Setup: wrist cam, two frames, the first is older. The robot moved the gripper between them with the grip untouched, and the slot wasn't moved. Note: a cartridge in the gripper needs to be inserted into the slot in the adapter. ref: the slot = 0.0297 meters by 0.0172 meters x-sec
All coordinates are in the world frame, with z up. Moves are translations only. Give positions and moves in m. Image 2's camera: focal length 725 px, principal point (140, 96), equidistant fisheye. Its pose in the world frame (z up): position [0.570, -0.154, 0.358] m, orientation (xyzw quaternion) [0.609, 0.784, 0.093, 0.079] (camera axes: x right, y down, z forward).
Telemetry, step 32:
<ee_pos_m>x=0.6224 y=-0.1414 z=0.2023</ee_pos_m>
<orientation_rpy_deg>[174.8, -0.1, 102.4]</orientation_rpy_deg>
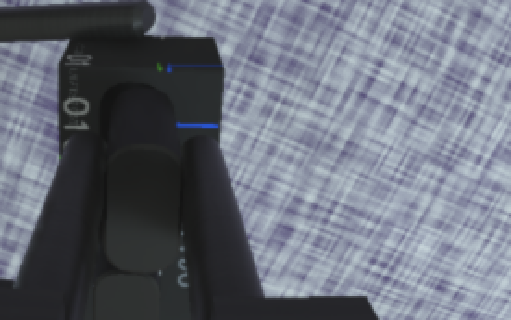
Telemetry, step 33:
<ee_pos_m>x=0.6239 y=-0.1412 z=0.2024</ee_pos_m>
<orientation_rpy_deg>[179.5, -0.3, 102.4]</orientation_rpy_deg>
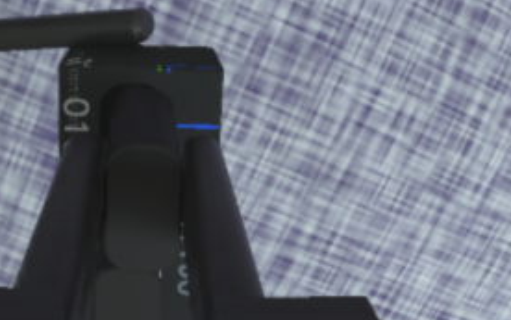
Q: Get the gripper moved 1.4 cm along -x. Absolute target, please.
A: x=0.6099 y=-0.1412 z=0.2024
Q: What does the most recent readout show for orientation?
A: [179.5, -0.3, 102.4]
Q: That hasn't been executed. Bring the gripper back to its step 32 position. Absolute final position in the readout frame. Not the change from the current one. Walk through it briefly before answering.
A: Now at x=0.6239 y=-0.1412 z=0.2024
Move by x=-0.0015 y=-0.0002 z=-0.0001
x: 0.6239 - 0.0015 = 0.6224
y: -0.1412 - 0.0002 = -0.1414
z: 0.2024 - 0.0001 = 0.2023
Final answer: x=0.6224 y=-0.1414 z=0.2023
